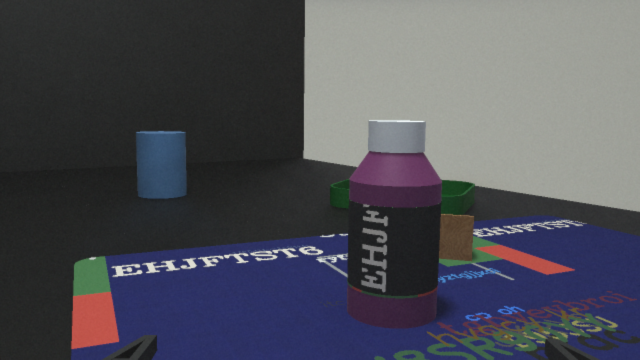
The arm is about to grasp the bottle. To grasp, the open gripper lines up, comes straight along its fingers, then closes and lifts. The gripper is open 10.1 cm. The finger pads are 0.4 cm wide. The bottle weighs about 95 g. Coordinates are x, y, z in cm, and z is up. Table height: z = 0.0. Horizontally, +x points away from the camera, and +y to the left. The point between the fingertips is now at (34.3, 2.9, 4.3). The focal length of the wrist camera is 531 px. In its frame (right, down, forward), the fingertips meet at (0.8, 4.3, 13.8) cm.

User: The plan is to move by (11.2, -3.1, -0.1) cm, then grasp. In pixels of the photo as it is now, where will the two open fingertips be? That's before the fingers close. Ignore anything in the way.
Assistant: (294, 241) and (509, 243)

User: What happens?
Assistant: A finger catches its edge, and pushes it aside.

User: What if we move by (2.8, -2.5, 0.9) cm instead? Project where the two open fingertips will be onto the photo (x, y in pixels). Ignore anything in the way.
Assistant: (264, 275) and (588, 279)

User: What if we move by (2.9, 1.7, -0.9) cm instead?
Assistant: (130, 327) and (449, 330)
